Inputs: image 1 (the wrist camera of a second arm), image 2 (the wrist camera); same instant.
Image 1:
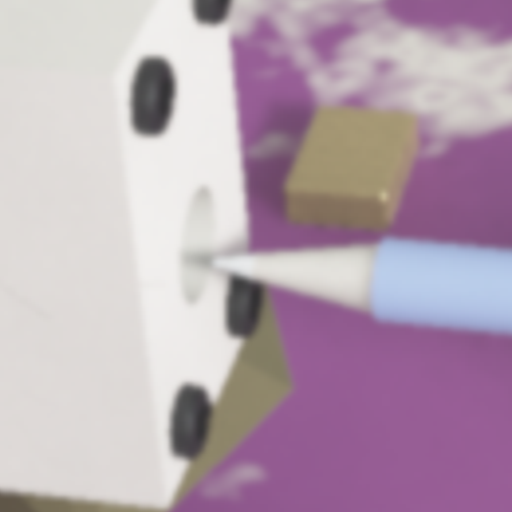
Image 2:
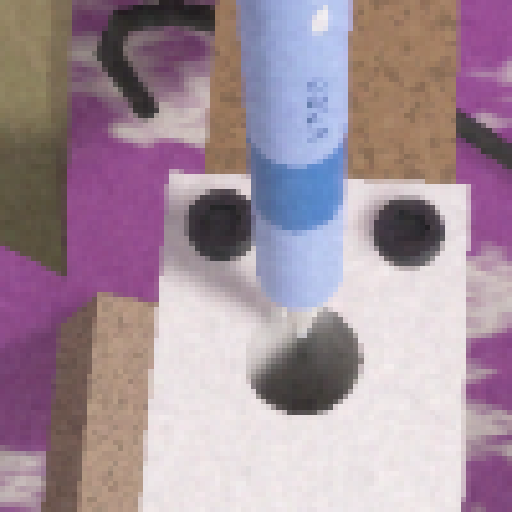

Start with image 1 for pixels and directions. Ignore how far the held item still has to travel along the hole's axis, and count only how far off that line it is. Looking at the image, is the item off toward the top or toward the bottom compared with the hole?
It's off toward the bottom of the image.
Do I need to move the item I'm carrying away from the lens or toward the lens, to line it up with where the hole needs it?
I need to move it toward the lens.
